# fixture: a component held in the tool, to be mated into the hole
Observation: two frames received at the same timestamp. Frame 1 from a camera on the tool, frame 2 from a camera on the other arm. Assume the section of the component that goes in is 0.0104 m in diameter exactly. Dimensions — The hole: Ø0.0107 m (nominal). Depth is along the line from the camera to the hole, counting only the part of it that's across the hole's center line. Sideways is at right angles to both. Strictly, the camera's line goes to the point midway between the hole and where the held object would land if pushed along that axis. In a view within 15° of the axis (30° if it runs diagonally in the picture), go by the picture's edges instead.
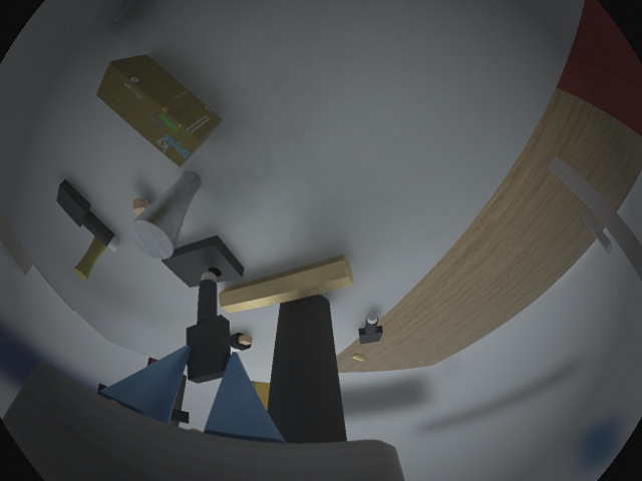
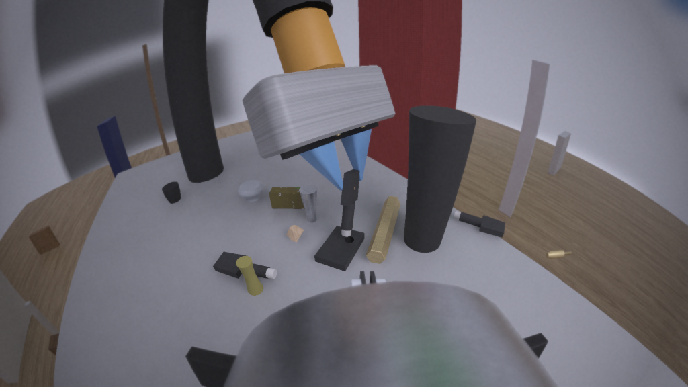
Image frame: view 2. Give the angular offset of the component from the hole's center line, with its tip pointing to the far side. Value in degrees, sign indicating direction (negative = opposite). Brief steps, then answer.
If it were straight, the component would be seen about 48° from end-on
It's seen about 64° from end-on
Its back end leans 64 - 48 = 16° to the far side, so its tip points to the near side
Answer: -16
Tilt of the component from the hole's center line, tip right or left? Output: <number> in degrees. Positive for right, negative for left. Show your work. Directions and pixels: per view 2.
Tip at (346, 234)
50 mm back along its center line: (350, 191)
If it were straight, that would be at (345, 196)
The difference has a component of 5.6 px right
At about 0.99 px/mm, that's 5.6 / 0.99 = 5.7 mm
Its back end leans asin(5.7 / 50) = 7° that way, so its tip points left
Answer: -7
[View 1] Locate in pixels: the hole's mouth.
(214, 272)
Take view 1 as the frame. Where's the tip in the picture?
(208, 276)
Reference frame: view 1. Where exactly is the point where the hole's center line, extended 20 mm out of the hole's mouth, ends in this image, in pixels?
(207, 295)
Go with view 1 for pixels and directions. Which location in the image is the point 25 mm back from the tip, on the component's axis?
(207, 306)
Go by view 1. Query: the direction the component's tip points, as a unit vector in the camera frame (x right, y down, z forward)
[-0.30, -0.61, 0.73]
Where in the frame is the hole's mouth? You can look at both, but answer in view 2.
(349, 239)
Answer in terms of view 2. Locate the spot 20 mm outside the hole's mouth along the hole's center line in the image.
(349, 225)
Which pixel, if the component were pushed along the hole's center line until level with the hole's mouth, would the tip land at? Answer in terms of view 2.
(346, 239)
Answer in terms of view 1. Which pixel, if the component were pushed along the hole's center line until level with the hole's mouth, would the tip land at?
(211, 269)
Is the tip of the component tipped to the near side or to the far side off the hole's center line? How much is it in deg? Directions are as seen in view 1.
13° to the far side
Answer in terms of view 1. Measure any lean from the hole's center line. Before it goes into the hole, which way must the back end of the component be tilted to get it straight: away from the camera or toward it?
The back end must be tilted 13° away from the camera.
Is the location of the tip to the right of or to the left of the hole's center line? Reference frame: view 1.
left
